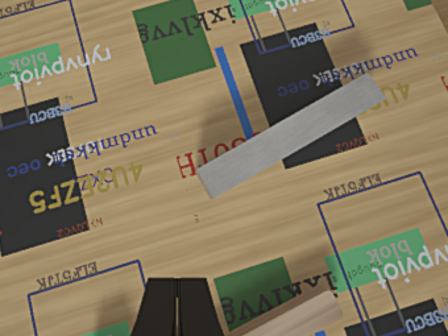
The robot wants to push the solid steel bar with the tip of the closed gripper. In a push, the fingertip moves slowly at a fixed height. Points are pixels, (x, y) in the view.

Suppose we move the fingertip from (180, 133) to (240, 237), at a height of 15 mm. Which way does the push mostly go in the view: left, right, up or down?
down

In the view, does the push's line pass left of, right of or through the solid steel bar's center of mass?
Left of it

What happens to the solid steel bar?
It slides, and turns counterclockwise by about 35° (seen from above).
